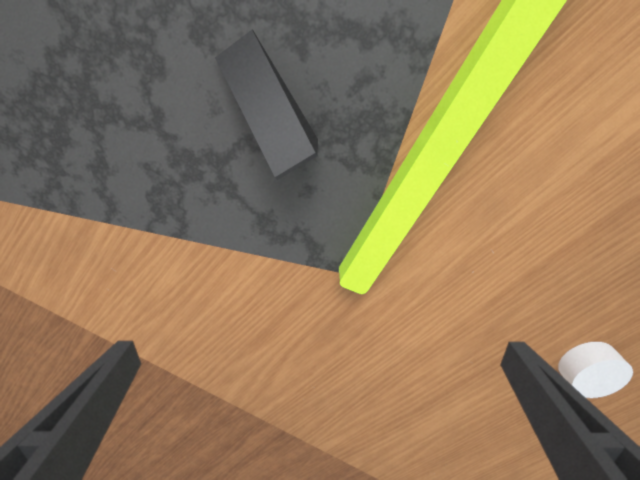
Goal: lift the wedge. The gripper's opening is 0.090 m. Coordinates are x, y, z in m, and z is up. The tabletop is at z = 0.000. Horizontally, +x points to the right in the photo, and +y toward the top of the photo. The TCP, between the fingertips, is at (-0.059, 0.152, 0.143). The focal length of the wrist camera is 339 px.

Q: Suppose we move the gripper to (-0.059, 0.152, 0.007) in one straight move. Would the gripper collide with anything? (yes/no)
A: yes

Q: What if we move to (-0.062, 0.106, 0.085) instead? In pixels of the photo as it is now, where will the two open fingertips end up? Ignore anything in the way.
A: (217, 327) and (413, 328)

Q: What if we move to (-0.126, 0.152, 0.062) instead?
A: (75, 214) and (272, 214)
